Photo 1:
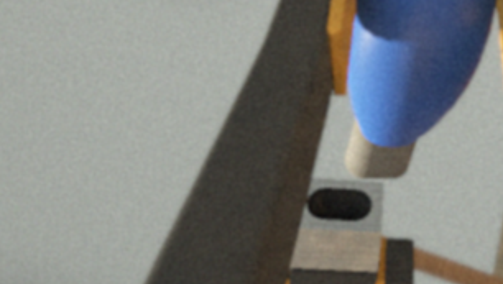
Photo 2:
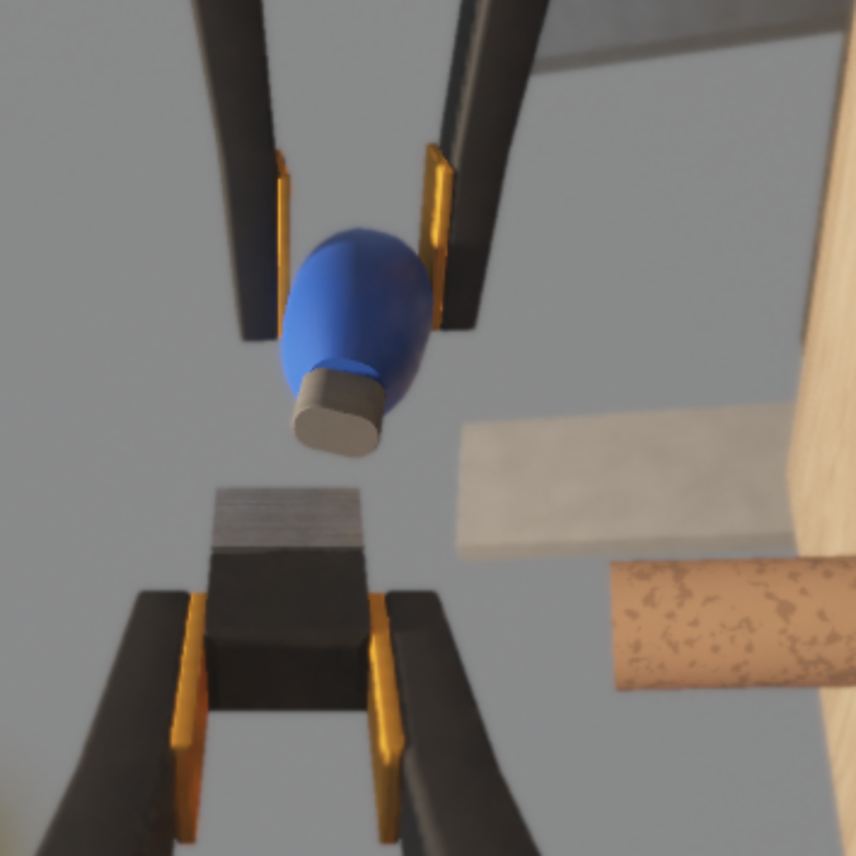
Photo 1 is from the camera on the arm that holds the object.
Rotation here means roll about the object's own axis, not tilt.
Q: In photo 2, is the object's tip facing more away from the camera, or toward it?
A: Toward
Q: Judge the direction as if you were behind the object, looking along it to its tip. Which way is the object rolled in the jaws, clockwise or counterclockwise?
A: Counterclockwise
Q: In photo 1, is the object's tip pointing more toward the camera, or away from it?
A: Away
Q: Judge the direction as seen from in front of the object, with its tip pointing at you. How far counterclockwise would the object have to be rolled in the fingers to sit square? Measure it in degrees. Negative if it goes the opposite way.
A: 11
